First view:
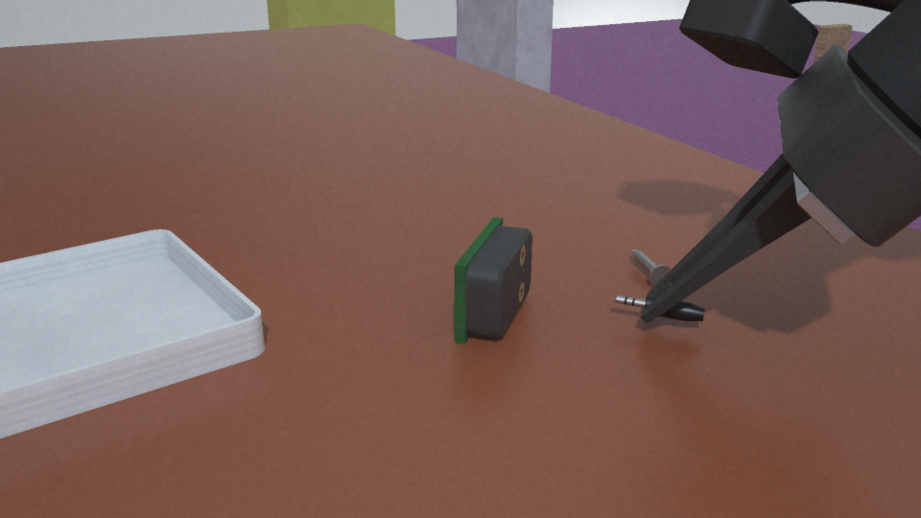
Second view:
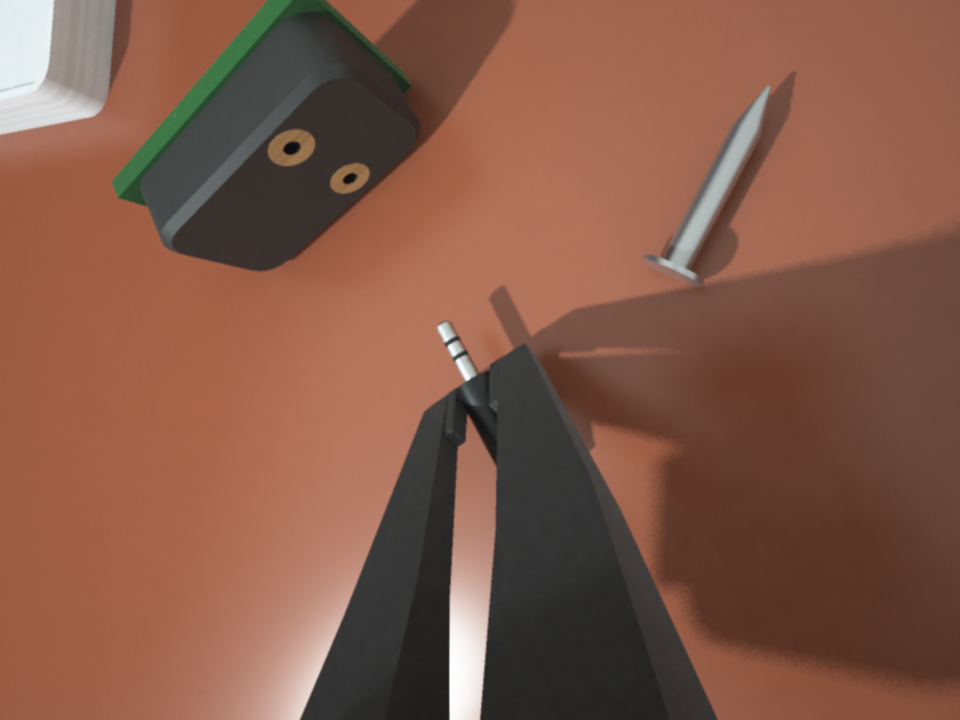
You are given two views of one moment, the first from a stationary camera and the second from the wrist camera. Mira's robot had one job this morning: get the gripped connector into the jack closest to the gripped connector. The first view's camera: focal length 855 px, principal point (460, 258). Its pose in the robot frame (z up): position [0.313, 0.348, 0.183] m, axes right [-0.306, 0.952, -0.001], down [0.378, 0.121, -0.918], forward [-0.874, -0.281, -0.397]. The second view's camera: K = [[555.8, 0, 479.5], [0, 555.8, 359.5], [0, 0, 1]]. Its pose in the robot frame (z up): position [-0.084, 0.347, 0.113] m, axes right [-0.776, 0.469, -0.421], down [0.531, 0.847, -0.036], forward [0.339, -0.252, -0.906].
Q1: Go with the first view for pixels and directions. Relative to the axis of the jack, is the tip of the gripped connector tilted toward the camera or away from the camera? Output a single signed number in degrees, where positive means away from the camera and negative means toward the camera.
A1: -0.3
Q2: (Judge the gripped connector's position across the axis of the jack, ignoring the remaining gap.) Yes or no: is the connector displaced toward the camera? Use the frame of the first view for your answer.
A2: No
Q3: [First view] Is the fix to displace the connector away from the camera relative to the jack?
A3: No
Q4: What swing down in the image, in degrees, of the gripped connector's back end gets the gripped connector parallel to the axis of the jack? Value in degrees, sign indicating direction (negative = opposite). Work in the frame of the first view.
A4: -2.6
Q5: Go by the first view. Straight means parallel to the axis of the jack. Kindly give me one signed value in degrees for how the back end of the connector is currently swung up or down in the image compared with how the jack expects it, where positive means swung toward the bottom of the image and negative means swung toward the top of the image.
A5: +2.6°
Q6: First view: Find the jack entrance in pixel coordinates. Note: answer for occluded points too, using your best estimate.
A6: (521, 292)
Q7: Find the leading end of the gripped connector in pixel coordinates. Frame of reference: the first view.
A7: (615, 298)
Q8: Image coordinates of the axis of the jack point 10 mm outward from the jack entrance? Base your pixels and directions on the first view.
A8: (542, 294)
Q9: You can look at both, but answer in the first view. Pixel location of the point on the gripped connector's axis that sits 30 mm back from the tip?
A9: (682, 310)
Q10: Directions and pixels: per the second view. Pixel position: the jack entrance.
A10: (350, 178)
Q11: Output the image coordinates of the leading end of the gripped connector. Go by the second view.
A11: (442, 323)
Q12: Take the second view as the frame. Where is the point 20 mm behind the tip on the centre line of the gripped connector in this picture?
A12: (488, 406)
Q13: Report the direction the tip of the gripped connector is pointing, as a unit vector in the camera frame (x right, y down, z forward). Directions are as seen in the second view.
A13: [-0.48, -0.85, 0.21]
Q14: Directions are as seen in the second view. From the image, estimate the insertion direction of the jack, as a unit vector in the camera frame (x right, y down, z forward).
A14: [-0.47, -0.85, 0.25]
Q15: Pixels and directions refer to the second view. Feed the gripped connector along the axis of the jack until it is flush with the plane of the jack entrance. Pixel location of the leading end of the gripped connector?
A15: (357, 167)
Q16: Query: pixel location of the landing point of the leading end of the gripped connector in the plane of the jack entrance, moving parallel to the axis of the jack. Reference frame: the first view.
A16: (523, 286)
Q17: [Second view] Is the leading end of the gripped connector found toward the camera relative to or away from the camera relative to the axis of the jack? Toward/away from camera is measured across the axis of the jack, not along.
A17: Toward
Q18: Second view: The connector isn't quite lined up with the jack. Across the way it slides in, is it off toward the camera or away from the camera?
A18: toward
